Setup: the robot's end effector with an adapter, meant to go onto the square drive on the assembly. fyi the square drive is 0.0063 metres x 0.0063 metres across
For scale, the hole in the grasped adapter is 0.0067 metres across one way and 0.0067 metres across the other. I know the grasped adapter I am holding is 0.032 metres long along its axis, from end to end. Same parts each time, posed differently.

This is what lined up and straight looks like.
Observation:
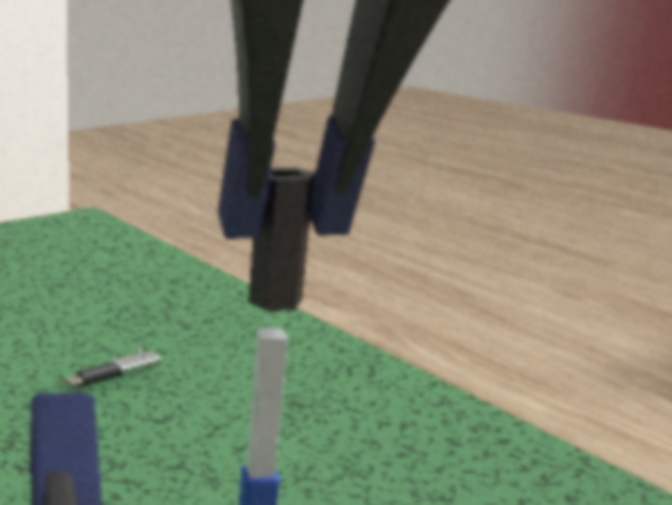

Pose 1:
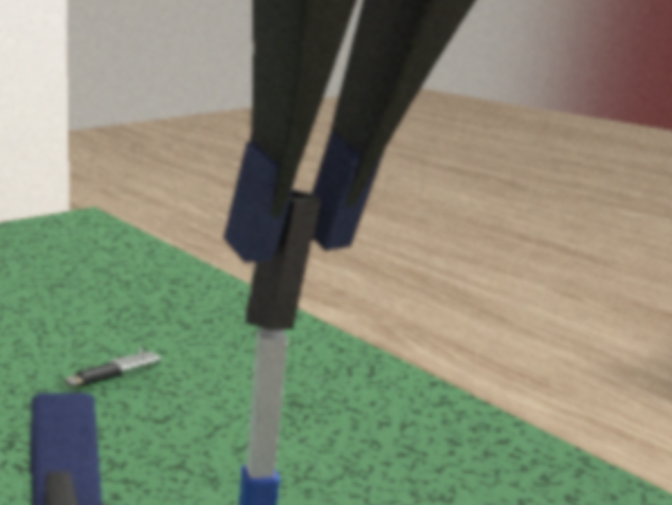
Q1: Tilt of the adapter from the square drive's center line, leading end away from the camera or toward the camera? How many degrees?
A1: Toward, 2 deg

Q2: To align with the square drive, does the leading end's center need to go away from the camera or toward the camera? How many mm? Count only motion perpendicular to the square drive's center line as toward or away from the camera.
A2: Away, 0.6 mm

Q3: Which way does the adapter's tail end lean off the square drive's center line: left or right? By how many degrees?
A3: Right, 6 deg

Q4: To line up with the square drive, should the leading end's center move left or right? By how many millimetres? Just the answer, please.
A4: Right, 1.1 mm

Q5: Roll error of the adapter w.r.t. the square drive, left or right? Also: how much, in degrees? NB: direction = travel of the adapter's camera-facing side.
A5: Right, 18 deg
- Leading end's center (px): [268, 322]

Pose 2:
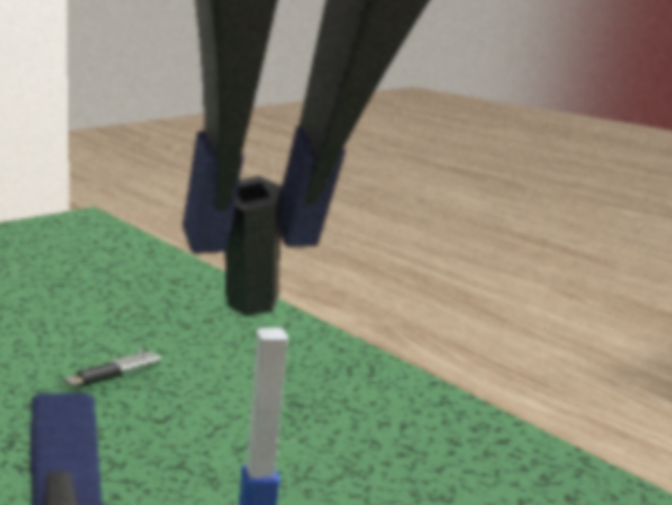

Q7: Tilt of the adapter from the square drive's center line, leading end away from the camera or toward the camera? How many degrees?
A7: Away, 21 deg

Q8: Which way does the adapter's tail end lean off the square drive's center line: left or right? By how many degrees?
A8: Left, 3 deg

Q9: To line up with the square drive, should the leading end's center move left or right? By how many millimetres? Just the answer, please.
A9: Right, 5.3 mm

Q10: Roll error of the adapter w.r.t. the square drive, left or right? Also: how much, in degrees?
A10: Right, 5 deg
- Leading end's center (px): [252, 300]

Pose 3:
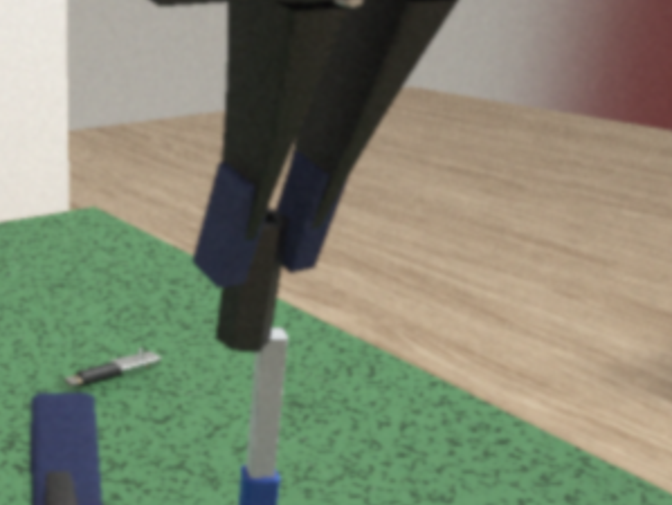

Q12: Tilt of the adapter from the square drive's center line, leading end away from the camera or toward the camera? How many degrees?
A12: Away, 6 deg

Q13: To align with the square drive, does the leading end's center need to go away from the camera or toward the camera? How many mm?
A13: Away, 7.4 mm

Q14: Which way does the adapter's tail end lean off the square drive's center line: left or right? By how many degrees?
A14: Right, 3 deg

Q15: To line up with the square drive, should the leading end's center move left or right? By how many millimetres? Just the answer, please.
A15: Right, 6.9 mm

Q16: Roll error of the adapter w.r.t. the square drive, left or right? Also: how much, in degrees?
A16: Left, 4 deg
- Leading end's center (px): [242, 340]

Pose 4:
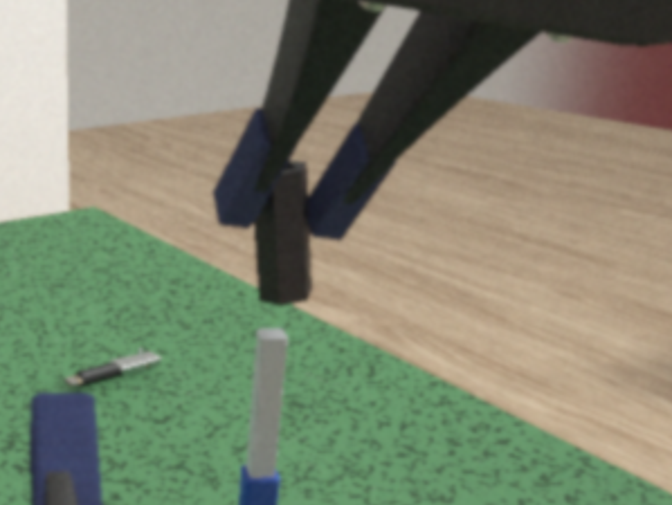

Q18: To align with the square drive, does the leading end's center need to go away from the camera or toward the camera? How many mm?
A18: Toward, 1.1 mm

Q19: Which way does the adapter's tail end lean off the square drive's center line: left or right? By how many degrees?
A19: Left, 7 deg

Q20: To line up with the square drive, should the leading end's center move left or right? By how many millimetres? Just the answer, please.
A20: Left, 2.4 mm

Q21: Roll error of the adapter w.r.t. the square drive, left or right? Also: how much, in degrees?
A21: Right, 5 deg
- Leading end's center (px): [285, 296]

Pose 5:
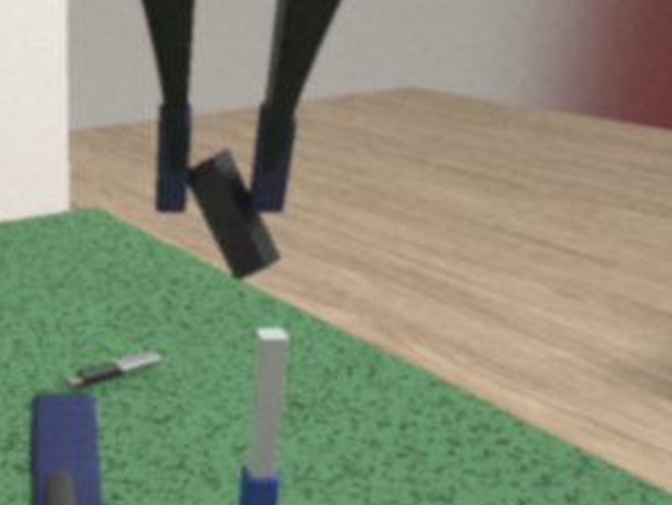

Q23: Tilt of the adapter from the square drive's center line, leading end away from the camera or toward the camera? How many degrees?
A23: Toward, 11 deg

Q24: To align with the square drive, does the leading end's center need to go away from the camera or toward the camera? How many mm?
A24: Toward, 21.0 mm

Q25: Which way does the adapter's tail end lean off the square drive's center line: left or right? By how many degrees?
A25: Left, 29 deg

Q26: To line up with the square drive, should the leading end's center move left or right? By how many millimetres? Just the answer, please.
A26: Right, 4.9 mm

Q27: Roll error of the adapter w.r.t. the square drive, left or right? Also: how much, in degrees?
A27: Left, 18 deg
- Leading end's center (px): [257, 269]

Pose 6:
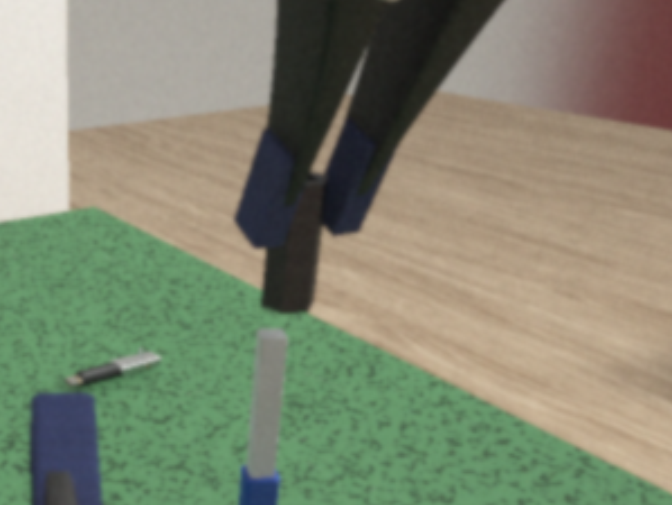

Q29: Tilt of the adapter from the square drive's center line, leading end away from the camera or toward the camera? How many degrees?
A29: Away, 2 deg

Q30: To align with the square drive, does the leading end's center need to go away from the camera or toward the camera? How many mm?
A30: Toward, 2.4 mm

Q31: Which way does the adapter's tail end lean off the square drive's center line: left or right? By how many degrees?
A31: 0 deg

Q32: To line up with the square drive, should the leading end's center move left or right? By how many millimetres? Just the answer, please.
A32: Left, 3.0 mm

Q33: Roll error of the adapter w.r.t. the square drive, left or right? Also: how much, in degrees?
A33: Right, 4 deg
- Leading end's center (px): [287, 304]

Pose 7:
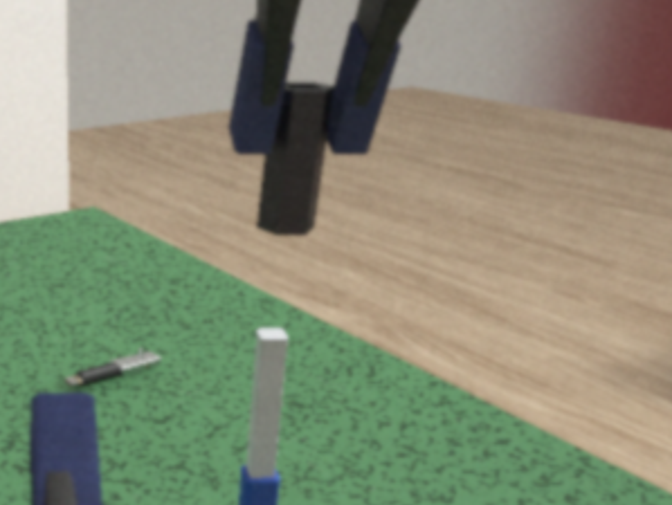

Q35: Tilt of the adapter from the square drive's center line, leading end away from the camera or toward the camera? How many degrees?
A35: 0 deg

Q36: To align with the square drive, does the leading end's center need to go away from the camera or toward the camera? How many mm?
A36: Away, 4.3 mm

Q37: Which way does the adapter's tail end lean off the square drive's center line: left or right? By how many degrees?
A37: Right, 2 deg

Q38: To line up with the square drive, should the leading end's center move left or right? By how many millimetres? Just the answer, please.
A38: Left, 0.9 mm

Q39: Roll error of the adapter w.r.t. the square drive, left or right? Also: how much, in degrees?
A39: Left, 1 deg
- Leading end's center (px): [285, 228]
